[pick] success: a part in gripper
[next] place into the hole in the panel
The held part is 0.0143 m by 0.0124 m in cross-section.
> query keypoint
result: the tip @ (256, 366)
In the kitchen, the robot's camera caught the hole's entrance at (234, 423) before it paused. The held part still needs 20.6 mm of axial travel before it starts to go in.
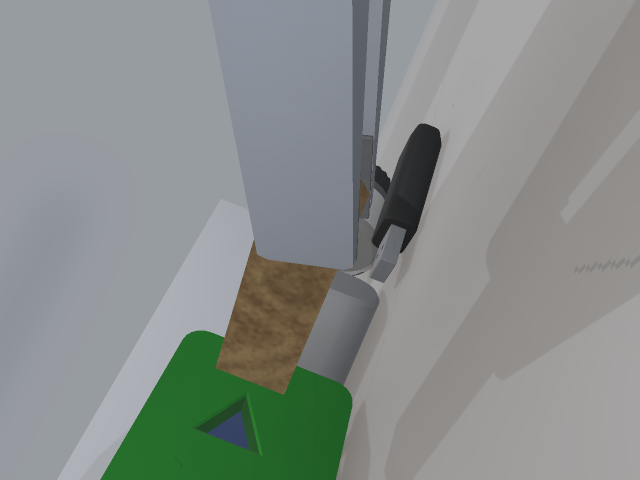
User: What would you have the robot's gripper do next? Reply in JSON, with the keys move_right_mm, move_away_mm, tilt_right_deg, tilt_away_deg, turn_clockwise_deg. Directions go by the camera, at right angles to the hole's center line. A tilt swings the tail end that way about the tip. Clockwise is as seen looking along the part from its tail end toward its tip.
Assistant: {"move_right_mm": -0.1, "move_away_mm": 0.1, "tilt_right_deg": 0, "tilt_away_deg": 0, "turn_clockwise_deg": 0}
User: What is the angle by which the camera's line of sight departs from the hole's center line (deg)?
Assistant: 35
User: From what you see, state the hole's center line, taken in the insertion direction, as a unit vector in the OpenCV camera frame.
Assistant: [-0.29, 0.75, 0.59]
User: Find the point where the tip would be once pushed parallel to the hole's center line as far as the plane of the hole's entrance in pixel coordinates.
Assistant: (234, 424)
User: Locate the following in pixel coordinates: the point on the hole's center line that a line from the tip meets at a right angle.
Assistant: (255, 365)
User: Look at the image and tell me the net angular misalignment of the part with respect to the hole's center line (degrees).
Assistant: 0
